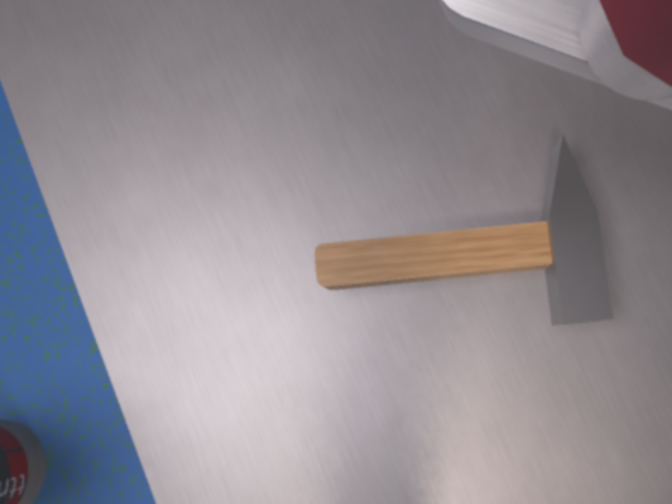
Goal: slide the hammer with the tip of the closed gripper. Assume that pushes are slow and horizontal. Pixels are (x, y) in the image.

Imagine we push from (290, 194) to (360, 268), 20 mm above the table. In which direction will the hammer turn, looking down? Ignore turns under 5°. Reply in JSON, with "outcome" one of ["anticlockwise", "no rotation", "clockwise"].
{"outcome": "anticlockwise"}
